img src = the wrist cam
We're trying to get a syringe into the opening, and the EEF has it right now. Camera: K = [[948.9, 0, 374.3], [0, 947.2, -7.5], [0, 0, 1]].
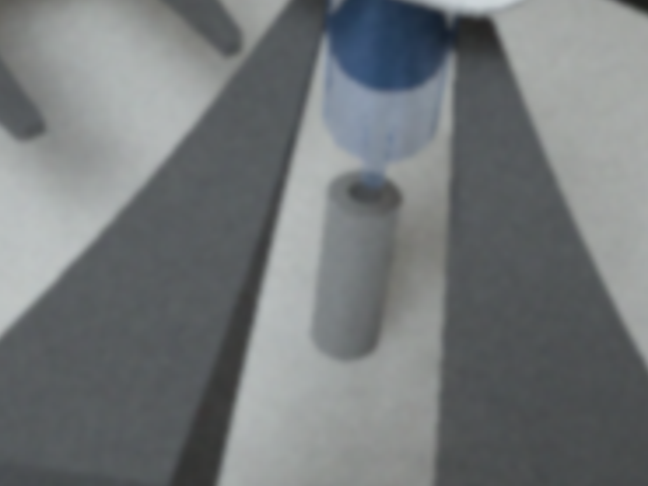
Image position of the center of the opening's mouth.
(365, 192)
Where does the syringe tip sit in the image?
(373, 178)
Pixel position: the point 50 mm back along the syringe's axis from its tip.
(391, 22)
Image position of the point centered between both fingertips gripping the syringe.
(393, 12)
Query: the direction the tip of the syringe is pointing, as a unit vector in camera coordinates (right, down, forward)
[-0.06, 0.67, 0.74]
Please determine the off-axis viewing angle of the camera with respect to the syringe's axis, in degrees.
31.0°
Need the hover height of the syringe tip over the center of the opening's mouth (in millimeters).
10.3 mm
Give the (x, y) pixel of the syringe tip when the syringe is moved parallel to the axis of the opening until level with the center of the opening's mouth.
(367, 217)
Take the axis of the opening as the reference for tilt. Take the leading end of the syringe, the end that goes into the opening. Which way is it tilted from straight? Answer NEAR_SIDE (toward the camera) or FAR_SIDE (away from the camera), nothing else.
FAR_SIDE
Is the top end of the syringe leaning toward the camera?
Yes
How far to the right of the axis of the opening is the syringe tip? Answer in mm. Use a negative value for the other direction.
1.3
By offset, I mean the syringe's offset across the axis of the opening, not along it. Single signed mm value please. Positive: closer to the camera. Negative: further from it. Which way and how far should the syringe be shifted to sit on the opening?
-8.0
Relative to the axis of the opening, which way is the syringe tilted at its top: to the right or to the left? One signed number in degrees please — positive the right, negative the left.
-0.8
